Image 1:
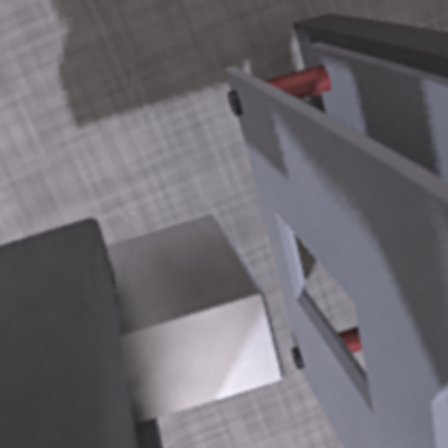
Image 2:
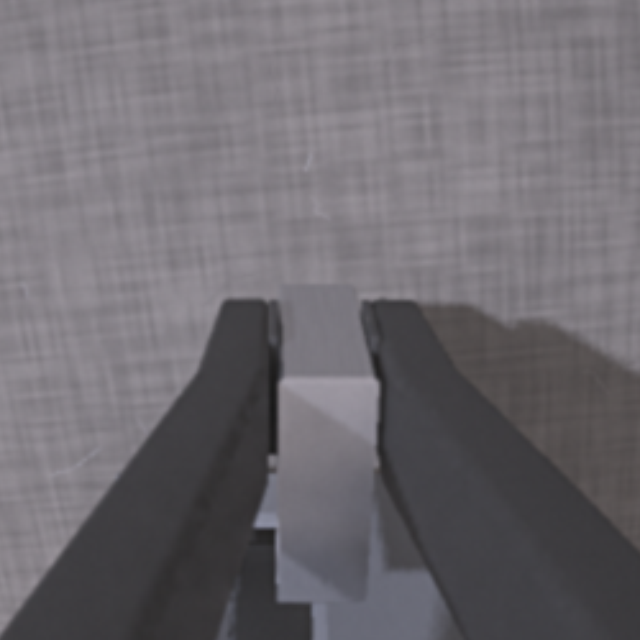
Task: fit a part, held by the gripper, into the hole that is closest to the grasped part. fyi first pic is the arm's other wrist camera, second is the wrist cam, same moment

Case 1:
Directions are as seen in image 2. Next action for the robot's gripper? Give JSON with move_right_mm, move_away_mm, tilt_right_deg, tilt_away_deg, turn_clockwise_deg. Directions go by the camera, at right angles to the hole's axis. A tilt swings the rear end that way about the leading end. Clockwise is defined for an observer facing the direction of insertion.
{"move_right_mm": -7.0, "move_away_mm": 2.0, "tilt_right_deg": 0, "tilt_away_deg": 0, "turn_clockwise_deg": 1}
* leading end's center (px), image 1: (246, 285)
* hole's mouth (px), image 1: (319, 300)
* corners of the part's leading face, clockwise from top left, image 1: (215, 216), (265, 295), (283, 372), (232, 278)
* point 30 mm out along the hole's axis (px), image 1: (130, 358)
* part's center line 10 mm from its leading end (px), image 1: (180, 305)
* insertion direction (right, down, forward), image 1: [0.95, -0.29, -0.07]
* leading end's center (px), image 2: (316, 533)
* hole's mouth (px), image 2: (271, 580)
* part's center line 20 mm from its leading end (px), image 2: (319, 418)
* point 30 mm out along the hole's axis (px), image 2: (272, 415)
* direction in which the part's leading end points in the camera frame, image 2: [0.00, 0.92, 0.40]
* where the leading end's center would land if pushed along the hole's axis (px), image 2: (315, 588)
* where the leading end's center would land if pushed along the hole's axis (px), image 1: (314, 264)
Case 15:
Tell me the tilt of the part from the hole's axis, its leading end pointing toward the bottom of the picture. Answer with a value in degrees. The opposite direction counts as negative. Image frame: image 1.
0.0
